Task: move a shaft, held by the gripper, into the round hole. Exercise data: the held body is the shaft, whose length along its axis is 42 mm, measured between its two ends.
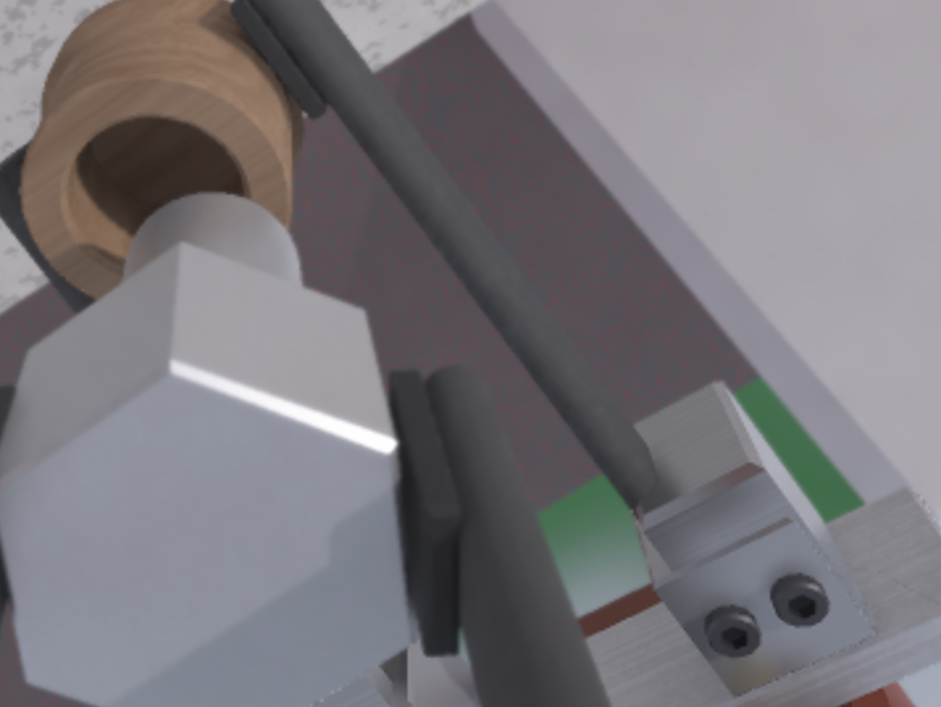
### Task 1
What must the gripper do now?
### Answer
Swing the shaft's back end 6.7° to the far side, pivoting on its tip. Move the shaft 7 mm left and 3 mm to the near side. Then guide it straight in.
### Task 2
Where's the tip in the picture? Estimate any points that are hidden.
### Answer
(212, 269)
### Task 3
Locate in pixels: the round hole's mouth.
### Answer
(154, 201)
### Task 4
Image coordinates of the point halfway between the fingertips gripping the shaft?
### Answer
(205, 440)
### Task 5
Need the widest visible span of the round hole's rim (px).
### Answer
179
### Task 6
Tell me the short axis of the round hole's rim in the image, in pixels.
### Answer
156
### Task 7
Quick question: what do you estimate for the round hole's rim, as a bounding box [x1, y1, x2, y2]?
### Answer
[66, 120, 244, 277]
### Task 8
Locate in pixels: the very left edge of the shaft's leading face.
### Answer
(135, 258)
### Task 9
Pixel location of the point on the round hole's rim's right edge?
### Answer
(243, 215)
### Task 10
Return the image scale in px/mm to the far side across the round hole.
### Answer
8.4
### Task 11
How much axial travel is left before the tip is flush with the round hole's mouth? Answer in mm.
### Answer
6 mm
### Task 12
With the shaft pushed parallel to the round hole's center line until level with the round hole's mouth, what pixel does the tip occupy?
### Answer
(215, 239)
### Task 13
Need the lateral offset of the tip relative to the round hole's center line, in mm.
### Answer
8
